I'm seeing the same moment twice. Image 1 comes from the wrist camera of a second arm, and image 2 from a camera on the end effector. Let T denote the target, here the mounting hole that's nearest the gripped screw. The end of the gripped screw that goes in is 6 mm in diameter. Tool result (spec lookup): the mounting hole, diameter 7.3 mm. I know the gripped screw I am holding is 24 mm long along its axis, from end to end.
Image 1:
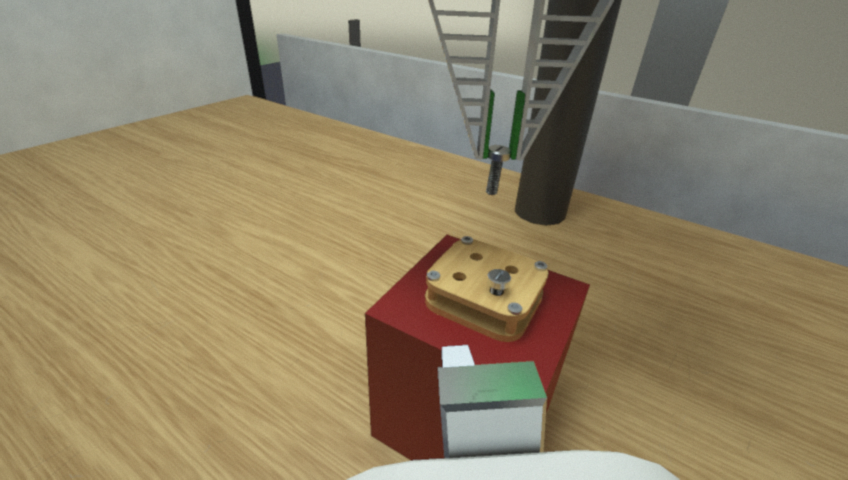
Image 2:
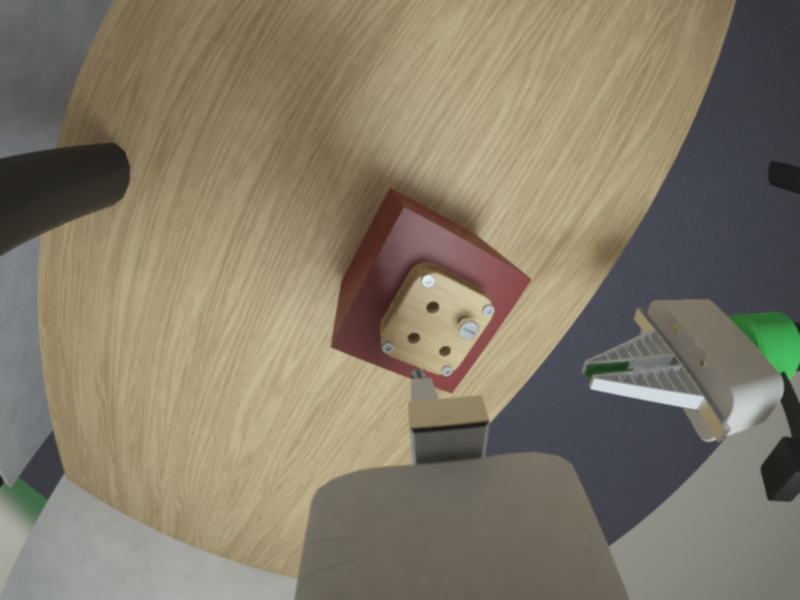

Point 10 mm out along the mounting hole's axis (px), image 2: (416,347)
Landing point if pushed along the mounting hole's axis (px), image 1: (482,253)
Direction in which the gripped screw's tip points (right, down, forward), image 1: [-0.08, 0.83, 0.56]
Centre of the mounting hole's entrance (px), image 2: (413,338)
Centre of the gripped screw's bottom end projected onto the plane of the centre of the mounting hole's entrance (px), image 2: (407,332)

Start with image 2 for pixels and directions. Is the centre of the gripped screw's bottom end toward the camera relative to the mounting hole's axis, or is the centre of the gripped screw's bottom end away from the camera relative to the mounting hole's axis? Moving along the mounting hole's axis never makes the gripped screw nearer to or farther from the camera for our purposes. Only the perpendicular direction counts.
Toward

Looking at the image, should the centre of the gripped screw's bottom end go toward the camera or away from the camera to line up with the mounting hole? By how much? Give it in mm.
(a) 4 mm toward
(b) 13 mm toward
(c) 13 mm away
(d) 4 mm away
d
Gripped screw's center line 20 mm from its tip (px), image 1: (498,155)
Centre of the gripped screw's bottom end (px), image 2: (417,373)
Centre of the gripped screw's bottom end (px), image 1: (491,192)

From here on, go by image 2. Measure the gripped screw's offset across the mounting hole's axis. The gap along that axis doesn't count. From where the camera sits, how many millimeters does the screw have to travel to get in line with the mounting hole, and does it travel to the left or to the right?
3 mm, to the right

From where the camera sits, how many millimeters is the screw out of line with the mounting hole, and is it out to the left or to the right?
3 mm, to the left
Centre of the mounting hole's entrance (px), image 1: (476,256)
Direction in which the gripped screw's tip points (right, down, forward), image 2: [-0.09, -0.38, 0.92]
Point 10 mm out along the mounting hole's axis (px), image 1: (478,241)

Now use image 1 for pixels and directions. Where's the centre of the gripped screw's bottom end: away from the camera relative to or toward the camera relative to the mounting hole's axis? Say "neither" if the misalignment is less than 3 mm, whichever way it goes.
Away

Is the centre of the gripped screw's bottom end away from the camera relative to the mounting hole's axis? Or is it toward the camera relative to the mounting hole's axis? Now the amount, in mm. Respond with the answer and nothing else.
Away, 4 mm
